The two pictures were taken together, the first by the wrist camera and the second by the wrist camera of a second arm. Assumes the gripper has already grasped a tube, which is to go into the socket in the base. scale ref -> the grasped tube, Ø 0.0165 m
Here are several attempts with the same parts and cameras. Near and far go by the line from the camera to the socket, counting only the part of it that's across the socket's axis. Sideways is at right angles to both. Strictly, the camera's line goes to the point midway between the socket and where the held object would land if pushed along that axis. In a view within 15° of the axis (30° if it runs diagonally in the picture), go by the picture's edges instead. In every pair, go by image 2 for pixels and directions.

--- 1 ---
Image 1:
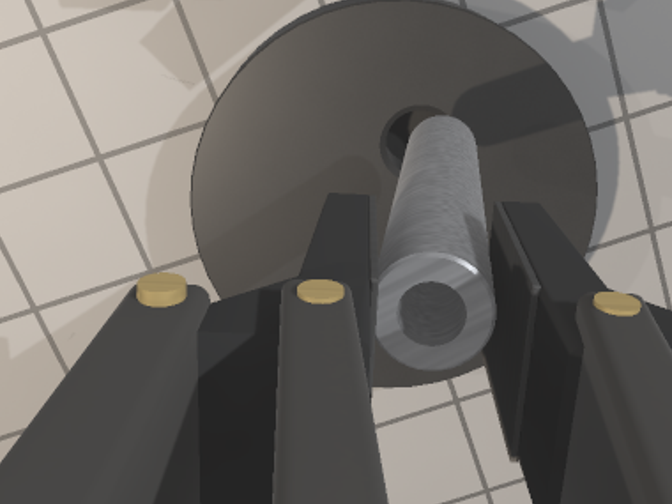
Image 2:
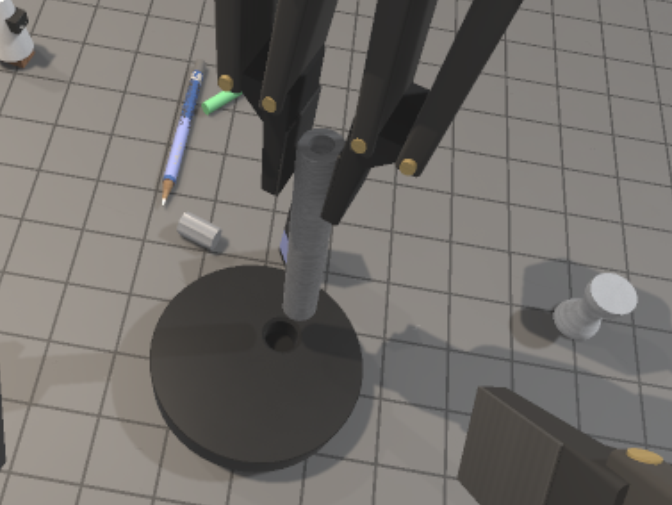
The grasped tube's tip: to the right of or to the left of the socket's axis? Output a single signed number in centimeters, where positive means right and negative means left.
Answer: 0.32

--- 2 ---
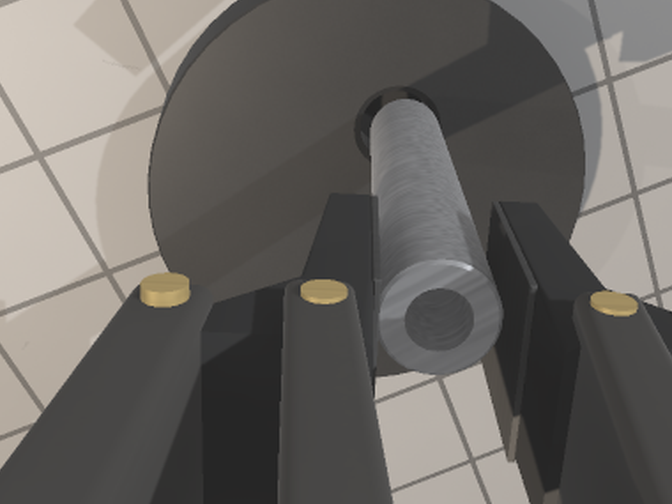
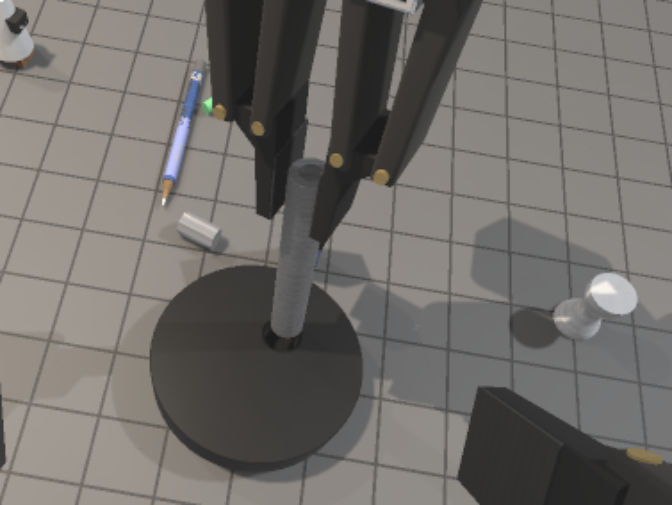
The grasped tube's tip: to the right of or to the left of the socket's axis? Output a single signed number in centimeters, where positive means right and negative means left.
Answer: 0.05

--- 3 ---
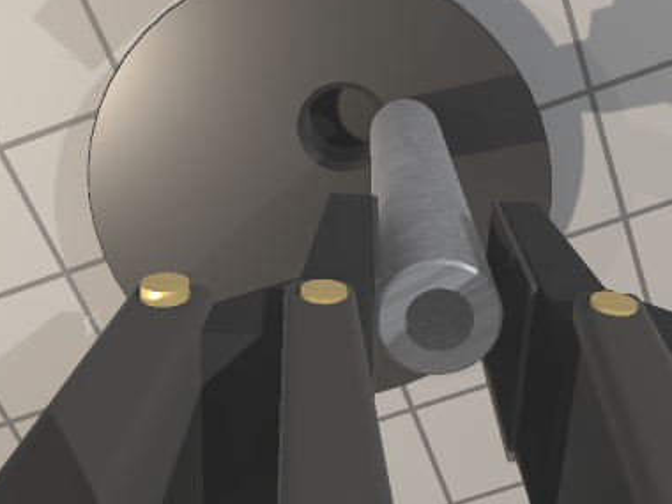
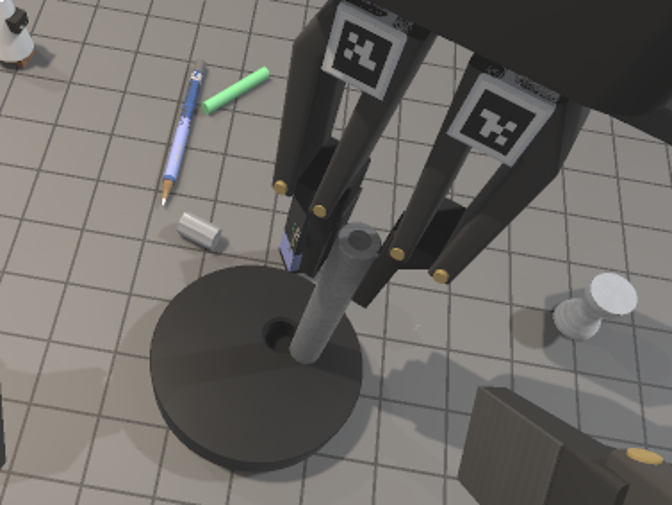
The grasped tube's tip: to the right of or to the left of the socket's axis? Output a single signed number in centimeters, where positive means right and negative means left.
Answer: 1.44

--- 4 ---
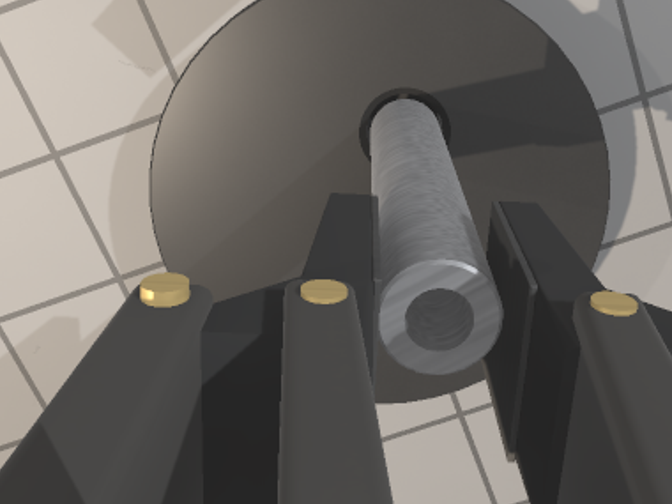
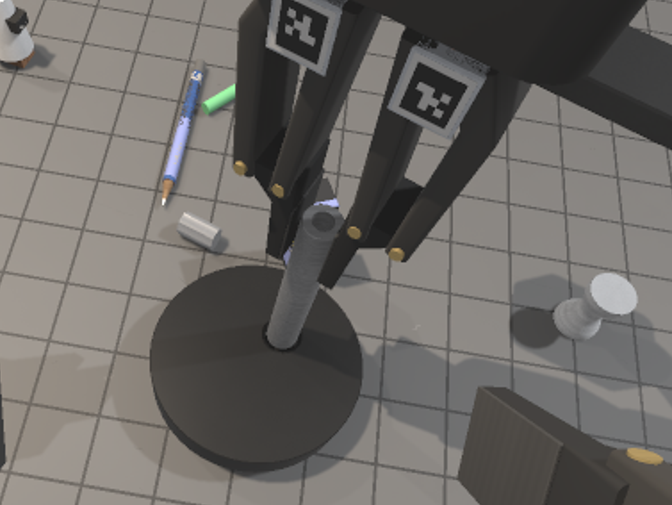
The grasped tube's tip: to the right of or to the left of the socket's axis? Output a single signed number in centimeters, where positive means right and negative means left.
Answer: 0.00

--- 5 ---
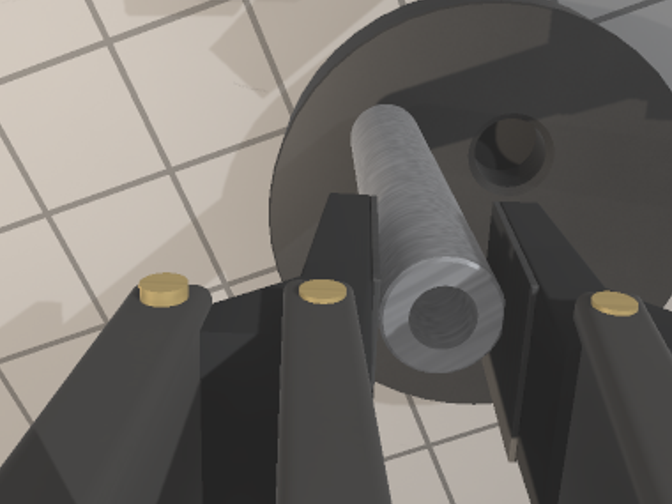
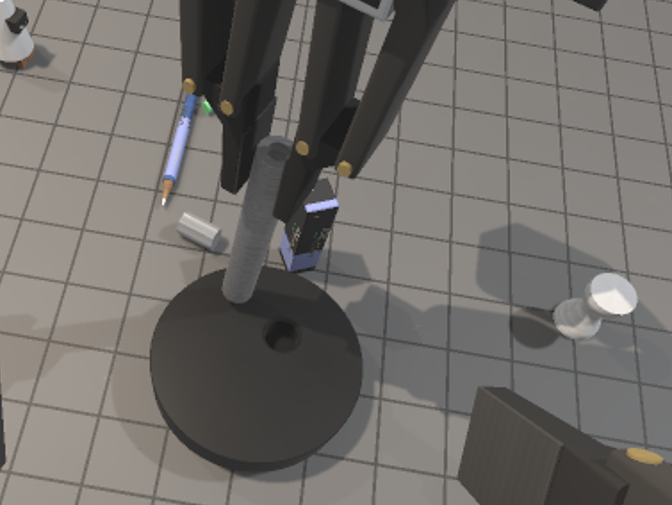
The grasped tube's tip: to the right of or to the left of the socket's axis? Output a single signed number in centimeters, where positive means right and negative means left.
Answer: -2.91

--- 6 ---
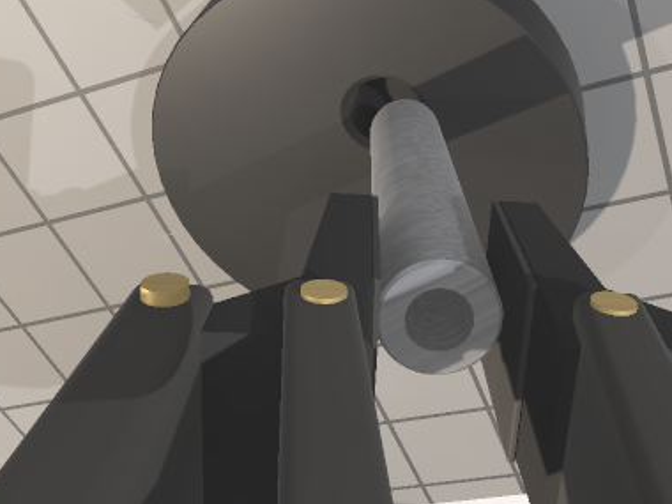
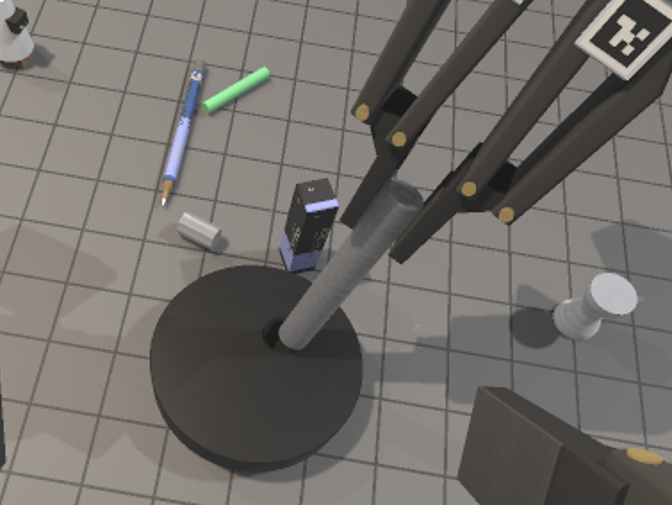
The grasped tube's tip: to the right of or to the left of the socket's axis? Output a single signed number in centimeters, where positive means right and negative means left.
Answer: 0.57
